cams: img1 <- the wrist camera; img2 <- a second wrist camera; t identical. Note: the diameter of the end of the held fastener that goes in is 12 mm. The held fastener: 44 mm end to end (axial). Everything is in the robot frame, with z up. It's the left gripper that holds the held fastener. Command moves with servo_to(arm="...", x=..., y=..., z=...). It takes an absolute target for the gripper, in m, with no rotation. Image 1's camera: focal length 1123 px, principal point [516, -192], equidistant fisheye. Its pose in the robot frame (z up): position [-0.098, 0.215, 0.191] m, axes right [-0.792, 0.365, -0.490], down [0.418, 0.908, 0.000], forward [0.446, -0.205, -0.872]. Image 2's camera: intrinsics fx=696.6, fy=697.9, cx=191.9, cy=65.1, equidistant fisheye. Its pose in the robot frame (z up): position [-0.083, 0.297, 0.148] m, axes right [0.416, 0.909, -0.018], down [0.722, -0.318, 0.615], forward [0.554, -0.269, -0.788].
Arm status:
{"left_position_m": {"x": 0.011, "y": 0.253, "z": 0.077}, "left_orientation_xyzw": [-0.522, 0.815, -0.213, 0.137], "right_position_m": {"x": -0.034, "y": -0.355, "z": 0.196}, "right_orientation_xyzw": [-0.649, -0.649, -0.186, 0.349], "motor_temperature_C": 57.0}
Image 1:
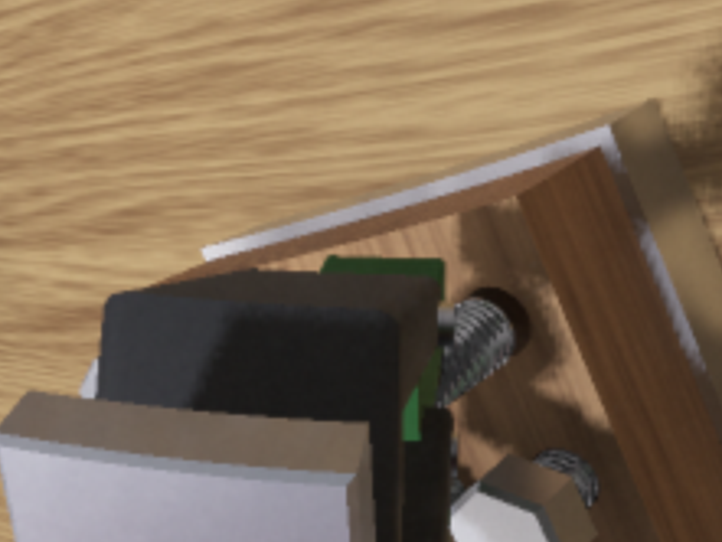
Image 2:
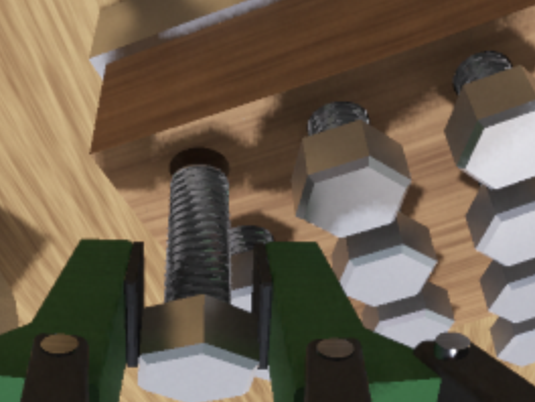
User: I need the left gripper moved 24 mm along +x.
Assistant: servo_to(arm="left", x=0.035, y=0.253, z=0.077)

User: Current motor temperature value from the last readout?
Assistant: 57.0 C

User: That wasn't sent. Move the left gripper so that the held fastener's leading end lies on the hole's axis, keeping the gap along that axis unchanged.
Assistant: servo_to(arm="left", x=0.011, y=0.253, z=0.077)
